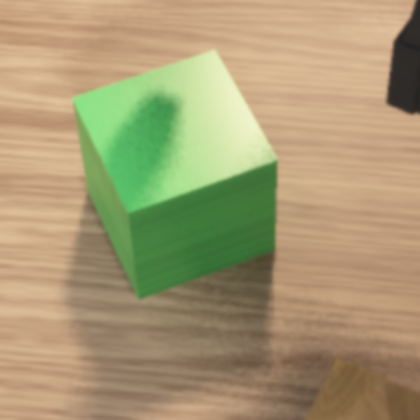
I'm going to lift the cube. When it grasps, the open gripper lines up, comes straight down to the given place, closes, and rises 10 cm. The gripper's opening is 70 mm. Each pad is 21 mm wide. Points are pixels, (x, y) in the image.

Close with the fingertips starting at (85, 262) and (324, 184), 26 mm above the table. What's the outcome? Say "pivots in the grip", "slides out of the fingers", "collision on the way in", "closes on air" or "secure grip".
secure grip
